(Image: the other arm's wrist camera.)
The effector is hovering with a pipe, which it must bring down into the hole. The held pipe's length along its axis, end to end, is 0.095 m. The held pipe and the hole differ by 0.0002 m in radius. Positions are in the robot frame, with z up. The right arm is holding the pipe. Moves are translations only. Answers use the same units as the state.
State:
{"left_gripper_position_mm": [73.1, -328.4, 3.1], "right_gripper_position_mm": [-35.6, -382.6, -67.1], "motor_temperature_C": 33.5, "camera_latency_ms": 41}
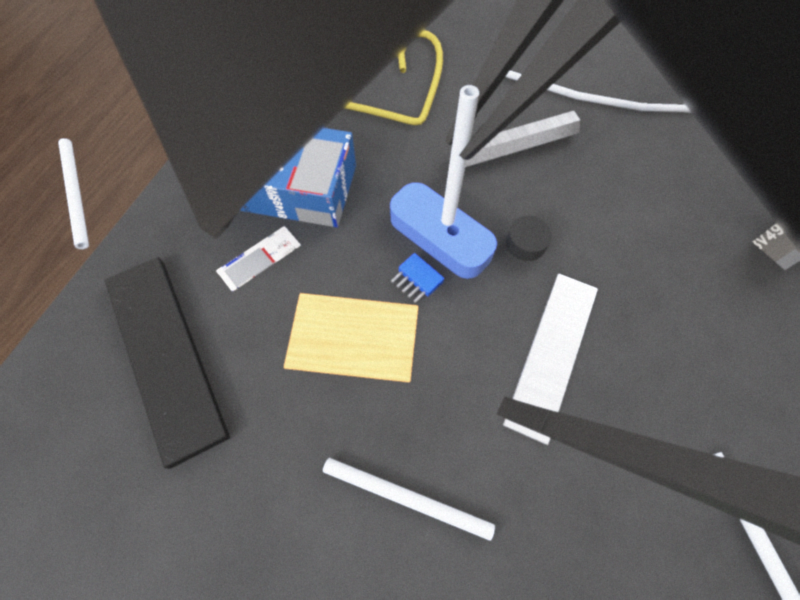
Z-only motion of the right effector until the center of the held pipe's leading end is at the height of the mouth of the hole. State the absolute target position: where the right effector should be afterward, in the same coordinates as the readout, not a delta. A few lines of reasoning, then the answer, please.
Now at [-35.6, -382.6, -67.1]
Move by [0.0, 0.0, -24.6]
x: -35.6 + 0.0 = -35.6
y: -382.6 + 0.0 = -382.6
z: -67.1 - 24.6 = -91.7
Answer: [-35.6, -382.6, -91.7]
